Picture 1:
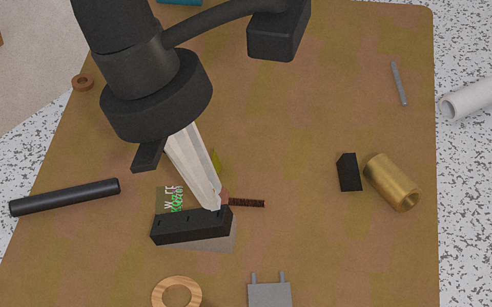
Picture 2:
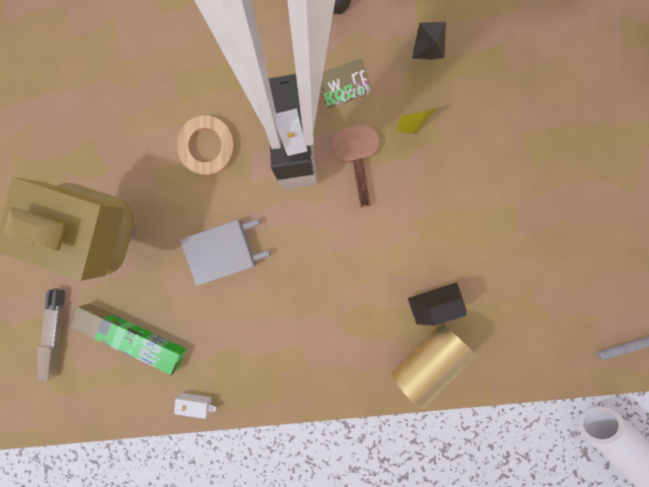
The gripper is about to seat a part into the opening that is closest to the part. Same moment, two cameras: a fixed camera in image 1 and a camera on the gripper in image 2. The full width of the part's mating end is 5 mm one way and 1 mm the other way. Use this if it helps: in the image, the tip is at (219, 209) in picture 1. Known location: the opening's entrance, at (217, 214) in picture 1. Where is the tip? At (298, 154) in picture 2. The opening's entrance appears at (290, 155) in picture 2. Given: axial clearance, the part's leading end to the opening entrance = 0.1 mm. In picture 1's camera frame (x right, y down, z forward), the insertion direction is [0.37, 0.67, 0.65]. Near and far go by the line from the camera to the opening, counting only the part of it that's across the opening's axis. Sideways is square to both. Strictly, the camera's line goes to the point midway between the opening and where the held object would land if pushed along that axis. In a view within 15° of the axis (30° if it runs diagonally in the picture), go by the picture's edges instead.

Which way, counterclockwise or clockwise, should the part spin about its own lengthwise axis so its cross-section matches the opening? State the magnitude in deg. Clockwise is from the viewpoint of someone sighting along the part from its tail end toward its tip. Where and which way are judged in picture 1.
Hard to tell from this view: probably between 16° clockwise and 17° counterclockwise. I'd look again from closer, or from another side.
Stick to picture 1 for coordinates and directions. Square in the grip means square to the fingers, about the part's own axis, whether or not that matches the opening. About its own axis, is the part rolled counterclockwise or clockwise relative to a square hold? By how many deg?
Unclear from this view: probably between 0° and 33° counterclockwise. I'd look again from closer, or from another side.
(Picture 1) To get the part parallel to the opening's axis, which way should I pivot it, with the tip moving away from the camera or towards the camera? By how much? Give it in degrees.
Unclear from this view: probably between 12° towards and 17° away. I'd look again from closer, or from another side.
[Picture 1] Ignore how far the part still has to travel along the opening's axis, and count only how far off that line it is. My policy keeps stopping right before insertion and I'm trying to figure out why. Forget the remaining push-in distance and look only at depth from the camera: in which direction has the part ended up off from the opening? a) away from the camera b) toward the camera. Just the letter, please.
a
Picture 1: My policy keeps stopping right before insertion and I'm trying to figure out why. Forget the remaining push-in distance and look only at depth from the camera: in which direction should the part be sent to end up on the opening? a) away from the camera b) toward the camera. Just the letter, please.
b
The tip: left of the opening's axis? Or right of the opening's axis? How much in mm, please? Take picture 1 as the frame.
Right, 3 mm
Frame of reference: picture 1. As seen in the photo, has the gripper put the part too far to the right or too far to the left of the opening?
It has put it too far to the right.
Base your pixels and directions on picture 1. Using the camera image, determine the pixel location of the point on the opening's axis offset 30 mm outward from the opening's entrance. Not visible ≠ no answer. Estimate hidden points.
(203, 191)
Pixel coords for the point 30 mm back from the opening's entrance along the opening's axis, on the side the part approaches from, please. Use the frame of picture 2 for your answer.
(276, 118)
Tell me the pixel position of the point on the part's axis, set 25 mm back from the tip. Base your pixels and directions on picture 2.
(288, 124)
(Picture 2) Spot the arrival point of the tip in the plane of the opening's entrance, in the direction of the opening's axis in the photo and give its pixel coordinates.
(298, 154)
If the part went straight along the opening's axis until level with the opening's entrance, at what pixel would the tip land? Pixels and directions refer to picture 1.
(219, 209)
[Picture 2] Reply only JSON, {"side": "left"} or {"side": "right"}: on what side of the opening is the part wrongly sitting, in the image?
{"side": "right"}
